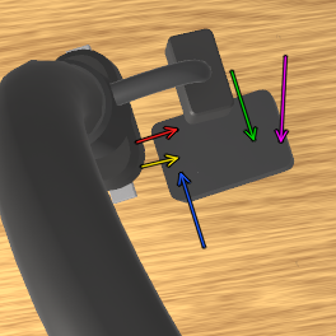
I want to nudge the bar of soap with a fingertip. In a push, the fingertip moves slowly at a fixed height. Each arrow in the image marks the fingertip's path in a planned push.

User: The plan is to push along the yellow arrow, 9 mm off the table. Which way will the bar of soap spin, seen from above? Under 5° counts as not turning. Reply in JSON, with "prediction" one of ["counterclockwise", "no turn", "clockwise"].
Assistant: {"prediction": "no turn"}

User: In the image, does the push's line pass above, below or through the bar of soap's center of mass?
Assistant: Through it

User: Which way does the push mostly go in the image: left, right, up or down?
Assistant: right

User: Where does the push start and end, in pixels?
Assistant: From [141, 166] to [177, 158]
